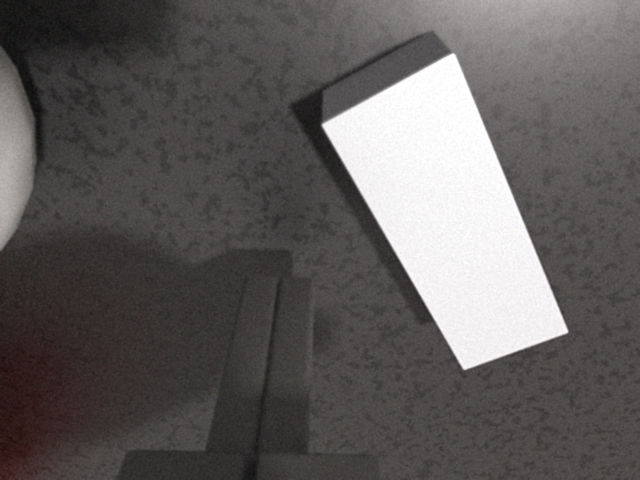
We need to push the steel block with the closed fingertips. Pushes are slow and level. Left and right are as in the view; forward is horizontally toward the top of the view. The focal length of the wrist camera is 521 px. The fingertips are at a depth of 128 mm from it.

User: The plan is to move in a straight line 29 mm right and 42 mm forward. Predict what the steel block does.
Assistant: It slides, and turns clockwise by about 30° (seen from above).
